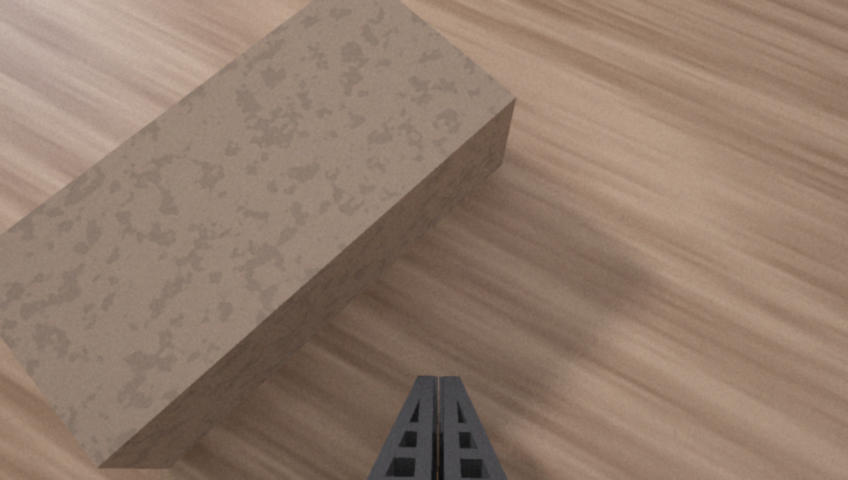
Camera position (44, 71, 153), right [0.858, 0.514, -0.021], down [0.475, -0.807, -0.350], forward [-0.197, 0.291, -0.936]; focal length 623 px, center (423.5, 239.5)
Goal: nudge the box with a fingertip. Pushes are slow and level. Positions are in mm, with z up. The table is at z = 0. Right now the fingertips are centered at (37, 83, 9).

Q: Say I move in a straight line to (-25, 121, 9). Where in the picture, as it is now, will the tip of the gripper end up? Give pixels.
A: (310, 154)

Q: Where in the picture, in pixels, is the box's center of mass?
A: (266, 209)

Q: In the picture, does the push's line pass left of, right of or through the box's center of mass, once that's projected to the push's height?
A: Right of it

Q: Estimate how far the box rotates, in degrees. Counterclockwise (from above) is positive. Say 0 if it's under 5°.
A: 35
